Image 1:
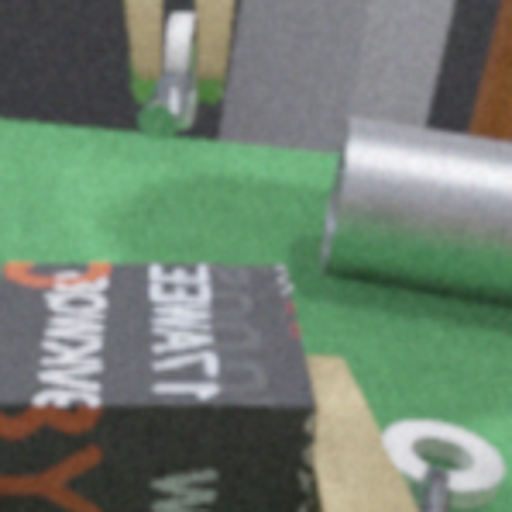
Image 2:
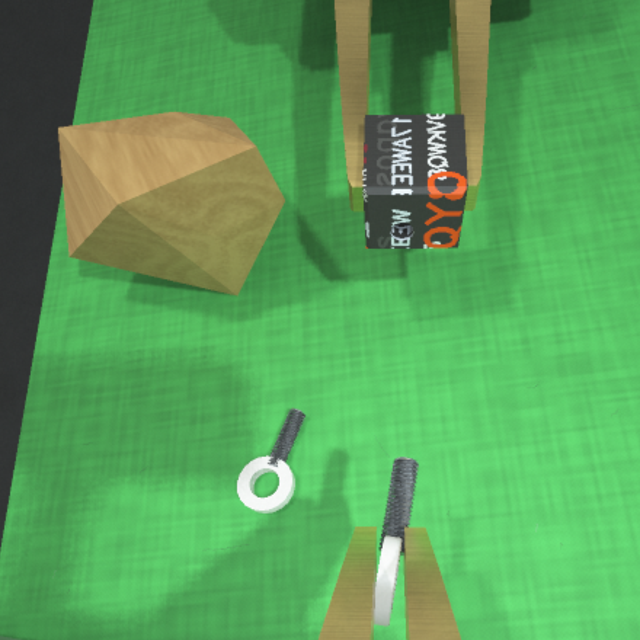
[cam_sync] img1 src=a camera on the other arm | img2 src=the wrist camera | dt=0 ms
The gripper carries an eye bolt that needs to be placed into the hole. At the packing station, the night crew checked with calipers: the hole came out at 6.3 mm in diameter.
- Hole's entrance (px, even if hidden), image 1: (172, 380)
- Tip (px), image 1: (158, 122)
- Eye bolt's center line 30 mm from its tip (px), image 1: (183, 65)
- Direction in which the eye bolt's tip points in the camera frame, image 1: [-0.17, 0.41, -0.90]
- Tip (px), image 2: (406, 461)
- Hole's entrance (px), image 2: (402, 231)
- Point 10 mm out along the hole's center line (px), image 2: (402, 261)
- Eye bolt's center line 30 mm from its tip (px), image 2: (385, 595)
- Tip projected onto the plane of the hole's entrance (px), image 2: (405, 222)
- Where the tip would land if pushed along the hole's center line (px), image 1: (164, 350)
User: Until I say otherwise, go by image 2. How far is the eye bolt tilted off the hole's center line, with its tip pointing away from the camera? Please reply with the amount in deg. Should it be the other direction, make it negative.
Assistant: 0
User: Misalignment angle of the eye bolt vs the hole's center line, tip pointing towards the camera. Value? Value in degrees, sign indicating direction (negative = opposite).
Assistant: 0
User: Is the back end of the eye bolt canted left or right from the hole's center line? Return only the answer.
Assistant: Left
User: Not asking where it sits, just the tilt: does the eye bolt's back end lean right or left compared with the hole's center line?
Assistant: Left
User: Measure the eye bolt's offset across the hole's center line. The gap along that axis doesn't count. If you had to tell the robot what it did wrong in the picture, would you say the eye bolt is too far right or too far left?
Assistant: I'd say it's too far right.
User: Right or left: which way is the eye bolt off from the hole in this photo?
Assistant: It's off to the right.
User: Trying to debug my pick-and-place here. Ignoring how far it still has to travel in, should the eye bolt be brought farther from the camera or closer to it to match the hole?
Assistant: Farther
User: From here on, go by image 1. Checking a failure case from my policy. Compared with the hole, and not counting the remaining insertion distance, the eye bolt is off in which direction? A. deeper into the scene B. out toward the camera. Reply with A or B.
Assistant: B
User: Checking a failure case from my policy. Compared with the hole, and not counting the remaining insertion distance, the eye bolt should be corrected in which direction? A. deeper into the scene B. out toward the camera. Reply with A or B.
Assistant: A
